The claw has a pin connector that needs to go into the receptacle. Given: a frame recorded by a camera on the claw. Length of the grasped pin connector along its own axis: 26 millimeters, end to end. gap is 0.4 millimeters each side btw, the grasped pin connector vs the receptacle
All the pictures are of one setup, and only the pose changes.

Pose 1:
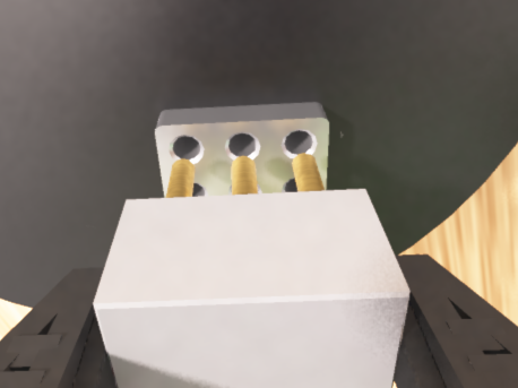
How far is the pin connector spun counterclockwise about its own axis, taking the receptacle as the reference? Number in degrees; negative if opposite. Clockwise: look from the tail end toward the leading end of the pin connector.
0.0
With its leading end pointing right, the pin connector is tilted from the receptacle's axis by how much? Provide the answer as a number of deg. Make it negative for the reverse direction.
0.0
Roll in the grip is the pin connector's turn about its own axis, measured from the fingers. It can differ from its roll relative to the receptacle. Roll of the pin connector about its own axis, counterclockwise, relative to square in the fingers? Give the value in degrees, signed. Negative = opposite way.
0.0
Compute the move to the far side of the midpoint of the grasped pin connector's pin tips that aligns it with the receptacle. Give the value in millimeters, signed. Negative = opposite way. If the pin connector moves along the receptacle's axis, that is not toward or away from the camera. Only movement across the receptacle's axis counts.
0
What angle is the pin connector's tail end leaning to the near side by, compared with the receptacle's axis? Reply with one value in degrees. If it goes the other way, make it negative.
0.0

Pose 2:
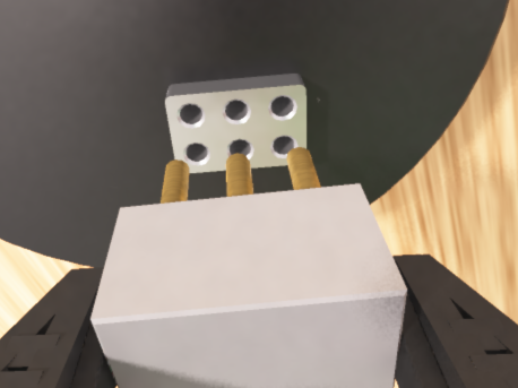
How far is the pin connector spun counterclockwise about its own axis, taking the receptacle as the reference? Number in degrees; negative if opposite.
0.9
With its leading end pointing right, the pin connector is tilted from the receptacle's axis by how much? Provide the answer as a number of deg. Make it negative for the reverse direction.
-0.8
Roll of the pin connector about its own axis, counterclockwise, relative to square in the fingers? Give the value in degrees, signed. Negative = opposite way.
2.7
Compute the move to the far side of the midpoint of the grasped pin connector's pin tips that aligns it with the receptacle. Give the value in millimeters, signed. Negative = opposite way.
3
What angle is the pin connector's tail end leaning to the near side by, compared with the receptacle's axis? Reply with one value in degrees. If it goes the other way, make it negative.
-1.1

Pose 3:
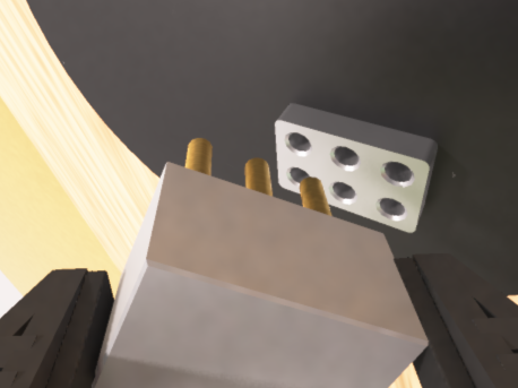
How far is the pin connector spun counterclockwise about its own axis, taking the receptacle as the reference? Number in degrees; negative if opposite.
-25.3
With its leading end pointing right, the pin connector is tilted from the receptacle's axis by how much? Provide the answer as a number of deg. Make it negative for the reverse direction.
-24.7
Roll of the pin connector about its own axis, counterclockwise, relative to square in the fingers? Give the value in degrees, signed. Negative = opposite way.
-25.3
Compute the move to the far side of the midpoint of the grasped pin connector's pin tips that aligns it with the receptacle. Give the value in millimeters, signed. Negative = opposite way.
5
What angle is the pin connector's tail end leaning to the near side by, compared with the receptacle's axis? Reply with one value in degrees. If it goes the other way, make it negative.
24.8

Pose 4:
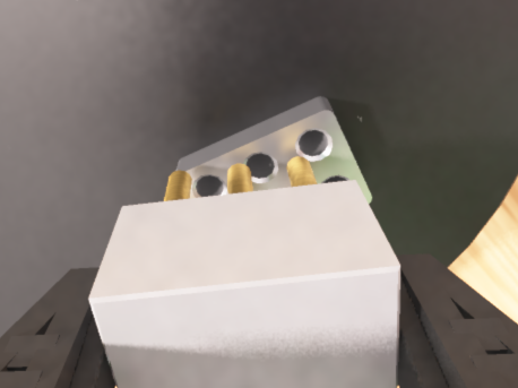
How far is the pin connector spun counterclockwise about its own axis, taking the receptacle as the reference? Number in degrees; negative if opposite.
-20.2
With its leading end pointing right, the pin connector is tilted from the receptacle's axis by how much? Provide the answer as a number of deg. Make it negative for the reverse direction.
-2.7
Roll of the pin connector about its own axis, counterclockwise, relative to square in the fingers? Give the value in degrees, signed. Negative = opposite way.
3.9
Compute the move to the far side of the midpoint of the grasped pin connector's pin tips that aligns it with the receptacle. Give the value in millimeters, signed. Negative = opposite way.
0
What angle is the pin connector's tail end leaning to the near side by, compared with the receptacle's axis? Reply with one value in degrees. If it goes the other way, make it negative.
1.0

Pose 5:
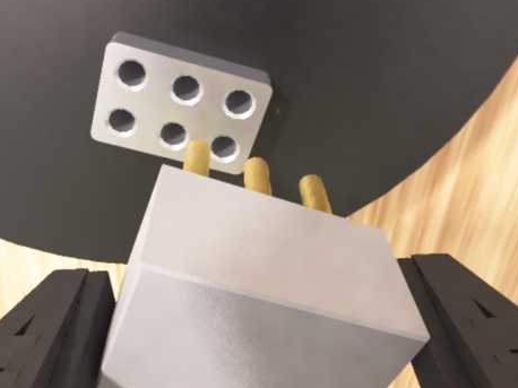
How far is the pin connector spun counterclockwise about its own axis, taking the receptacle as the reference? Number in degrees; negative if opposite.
-3.4
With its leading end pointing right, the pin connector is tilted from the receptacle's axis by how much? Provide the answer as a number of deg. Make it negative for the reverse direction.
0.0
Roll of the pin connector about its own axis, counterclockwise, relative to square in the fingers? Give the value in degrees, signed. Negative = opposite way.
-23.2
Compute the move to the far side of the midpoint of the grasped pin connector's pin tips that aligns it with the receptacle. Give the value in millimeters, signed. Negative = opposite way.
-6
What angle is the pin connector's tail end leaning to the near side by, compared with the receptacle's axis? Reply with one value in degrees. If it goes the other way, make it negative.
0.0
